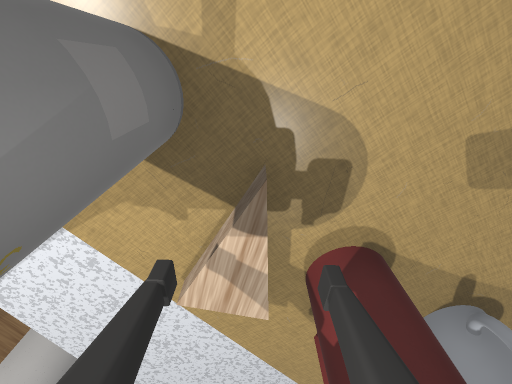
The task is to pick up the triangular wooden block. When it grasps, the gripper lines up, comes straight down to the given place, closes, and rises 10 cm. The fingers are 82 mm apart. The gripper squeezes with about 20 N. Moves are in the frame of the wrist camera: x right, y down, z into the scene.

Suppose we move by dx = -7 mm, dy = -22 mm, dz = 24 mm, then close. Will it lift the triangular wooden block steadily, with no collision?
Yes

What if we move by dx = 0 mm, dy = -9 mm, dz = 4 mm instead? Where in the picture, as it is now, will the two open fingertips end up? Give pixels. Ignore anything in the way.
(178, 254) and (318, 259)

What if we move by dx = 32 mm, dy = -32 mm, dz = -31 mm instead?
(223, 222) and (413, 229)
